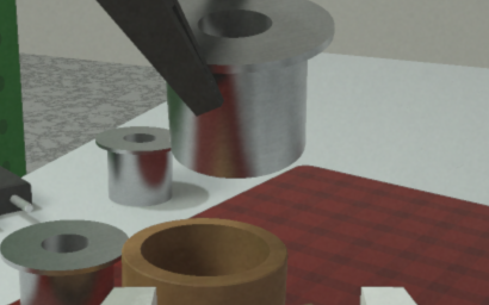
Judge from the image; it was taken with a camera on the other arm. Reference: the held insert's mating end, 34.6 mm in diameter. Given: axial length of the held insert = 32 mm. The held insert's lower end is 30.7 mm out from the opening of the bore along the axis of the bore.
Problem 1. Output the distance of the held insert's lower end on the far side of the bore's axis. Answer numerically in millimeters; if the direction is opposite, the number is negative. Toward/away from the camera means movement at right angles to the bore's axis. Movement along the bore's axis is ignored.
-1.9

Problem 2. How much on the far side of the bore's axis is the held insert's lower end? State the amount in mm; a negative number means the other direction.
-1.9

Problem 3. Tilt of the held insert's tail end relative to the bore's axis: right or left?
left

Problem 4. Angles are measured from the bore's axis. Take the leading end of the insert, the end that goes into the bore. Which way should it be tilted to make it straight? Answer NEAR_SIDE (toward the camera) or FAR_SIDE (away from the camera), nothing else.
NEAR_SIDE

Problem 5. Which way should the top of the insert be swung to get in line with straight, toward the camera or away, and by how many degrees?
Away from the camera, 14°

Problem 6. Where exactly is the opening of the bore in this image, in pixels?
(205, 248)

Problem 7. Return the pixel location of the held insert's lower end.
(238, 142)

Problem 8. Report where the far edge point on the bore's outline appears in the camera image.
(207, 223)

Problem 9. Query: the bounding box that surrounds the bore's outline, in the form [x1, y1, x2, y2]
[140, 223, 269, 276]

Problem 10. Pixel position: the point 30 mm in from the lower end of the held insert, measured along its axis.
(235, 32)

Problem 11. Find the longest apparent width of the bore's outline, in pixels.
129 px

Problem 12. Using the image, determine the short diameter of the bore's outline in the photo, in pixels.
52 px

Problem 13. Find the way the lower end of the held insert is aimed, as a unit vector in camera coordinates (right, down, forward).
[0.01, 0.83, 0.56]

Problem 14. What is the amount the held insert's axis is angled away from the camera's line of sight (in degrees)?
60 degrees

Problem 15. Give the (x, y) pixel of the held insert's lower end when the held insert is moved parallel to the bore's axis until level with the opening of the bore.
(234, 251)

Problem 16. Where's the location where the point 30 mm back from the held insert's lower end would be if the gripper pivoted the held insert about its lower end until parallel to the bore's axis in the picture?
(242, 24)
